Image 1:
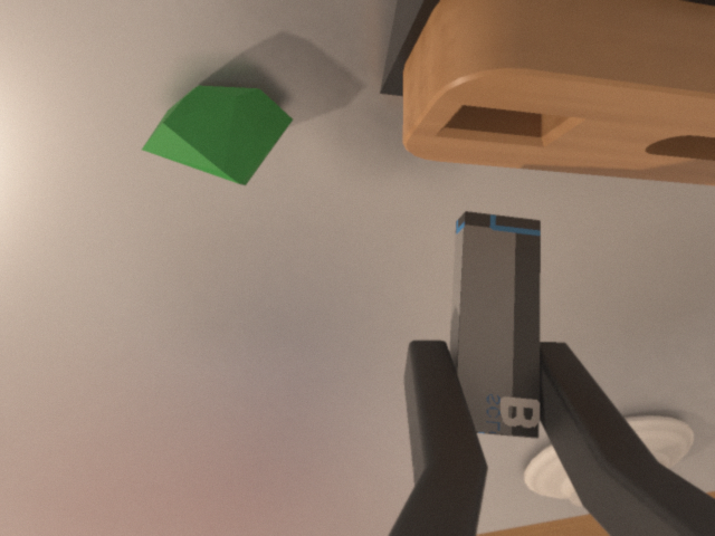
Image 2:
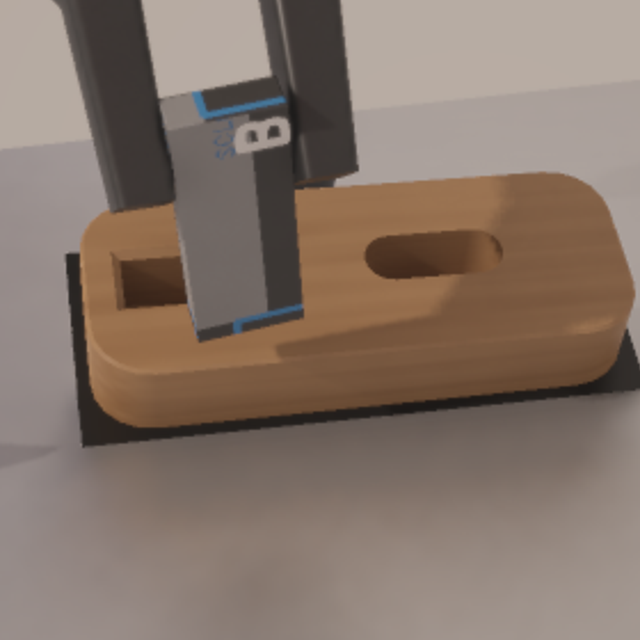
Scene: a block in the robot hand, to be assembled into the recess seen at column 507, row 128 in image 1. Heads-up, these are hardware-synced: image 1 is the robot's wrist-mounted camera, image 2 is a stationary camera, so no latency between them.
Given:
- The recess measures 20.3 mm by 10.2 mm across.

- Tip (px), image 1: (497, 220)
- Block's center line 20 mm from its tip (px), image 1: (494, 309)
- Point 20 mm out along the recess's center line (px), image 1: (510, 235)
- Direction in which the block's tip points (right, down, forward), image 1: [0.10, -0.97, 0.23]
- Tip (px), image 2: (246, 316)
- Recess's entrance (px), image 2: (184, 274)
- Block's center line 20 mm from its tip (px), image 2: (236, 226)
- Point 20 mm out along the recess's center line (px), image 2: (184, 194)
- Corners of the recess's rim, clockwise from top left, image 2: (119, 255), (241, 246), (249, 293), (124, 304)
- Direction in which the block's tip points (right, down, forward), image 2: [-0.02, 0.68, 0.73]
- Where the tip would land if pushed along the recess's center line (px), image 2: (244, 362)
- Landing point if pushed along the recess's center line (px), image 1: (496, 167)

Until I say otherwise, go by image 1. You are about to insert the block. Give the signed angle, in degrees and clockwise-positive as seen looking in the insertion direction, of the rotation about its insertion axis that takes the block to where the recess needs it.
+6°

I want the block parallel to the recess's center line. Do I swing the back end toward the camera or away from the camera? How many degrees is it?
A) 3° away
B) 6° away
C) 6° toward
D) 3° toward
B

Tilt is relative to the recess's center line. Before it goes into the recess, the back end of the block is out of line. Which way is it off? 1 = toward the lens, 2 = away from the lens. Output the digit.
1

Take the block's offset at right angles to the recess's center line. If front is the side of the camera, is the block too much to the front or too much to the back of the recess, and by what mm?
Too much to the back, 20.3 mm.

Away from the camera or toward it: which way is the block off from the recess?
away

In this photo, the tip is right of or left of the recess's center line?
Left

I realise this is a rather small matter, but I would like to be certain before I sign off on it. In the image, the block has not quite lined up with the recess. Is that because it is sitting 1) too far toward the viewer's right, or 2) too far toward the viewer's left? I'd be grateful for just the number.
2

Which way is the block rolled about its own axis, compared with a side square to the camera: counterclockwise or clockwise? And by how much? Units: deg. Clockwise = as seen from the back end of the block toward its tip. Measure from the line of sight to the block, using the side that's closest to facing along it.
Clockwise, 20°

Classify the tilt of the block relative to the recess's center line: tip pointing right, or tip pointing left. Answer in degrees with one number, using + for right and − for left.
3

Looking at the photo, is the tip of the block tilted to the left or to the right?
To the right.
